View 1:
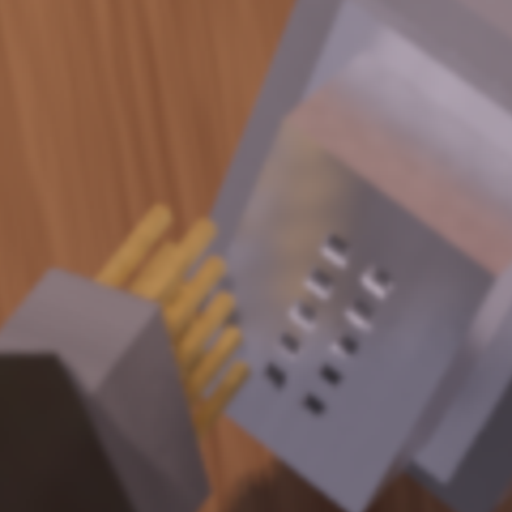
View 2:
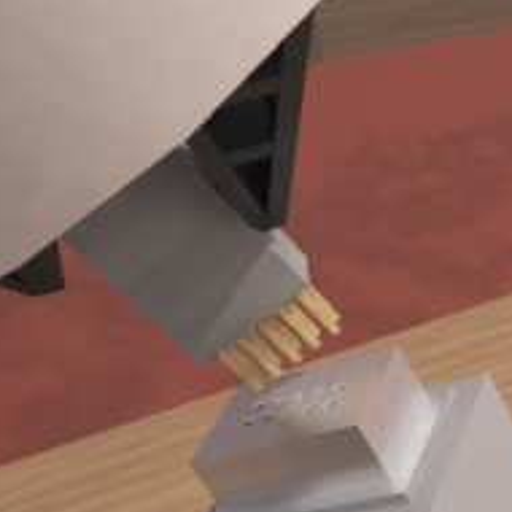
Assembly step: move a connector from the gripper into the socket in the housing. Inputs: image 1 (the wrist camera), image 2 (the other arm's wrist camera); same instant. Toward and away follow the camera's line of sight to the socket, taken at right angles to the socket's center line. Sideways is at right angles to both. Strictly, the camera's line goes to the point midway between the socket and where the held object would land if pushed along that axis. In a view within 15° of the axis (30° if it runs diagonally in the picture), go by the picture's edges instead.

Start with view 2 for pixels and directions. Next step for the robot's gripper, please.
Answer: Swing the connector's back end 12.2 degrees to the right, pivoting on its leading end. Turn it 23.1 degrees clockwise, as seen from its back end. Shift the connector 3.1 mm to the left and 4.8 mm nearer to the camera. Then guide it straight in.
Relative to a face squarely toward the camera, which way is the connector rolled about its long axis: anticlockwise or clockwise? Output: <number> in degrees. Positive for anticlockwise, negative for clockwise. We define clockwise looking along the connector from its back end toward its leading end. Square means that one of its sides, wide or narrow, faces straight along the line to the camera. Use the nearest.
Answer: -19.9
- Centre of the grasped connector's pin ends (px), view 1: (204, 291)
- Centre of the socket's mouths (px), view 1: (324, 330)
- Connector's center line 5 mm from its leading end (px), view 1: (150, 362)
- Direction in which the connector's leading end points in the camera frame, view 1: [0.59, -0.64, 0.50]
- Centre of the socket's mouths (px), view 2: (293, 404)
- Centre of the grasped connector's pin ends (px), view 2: (298, 353)
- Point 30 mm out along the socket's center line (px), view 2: (123, 146)
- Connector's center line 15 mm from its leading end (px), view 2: (194, 252)
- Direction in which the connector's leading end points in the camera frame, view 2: [0.58, 0.64, 0.50]
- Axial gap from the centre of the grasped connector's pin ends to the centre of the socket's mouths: 2.3 mm
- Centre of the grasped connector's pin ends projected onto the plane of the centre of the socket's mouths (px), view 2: (309, 371)
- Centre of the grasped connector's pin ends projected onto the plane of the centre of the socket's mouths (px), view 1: (231, 267)
